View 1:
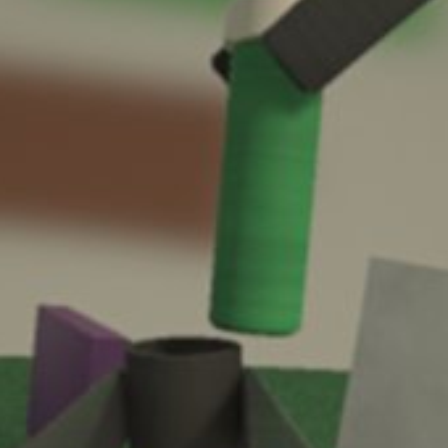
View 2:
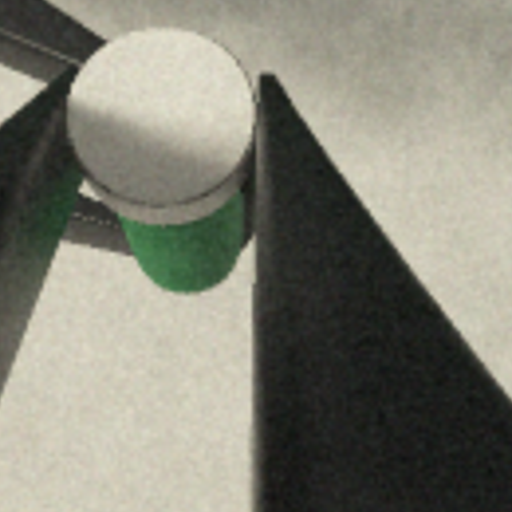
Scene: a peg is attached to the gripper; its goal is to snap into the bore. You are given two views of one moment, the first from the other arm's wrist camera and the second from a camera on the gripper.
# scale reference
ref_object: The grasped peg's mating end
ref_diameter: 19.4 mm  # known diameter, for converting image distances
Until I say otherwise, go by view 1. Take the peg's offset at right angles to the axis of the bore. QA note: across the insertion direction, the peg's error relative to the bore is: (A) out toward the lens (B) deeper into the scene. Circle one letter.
B
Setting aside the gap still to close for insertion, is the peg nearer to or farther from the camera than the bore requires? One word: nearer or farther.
farther
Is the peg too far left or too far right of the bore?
right
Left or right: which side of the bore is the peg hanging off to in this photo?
right
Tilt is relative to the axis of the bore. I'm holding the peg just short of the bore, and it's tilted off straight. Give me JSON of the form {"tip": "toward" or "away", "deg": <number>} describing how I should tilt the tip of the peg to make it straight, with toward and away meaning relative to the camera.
{"tip": "away", "deg": 2}
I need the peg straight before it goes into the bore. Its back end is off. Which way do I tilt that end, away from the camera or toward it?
Toward the camera.
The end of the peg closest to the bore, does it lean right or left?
It leans left.
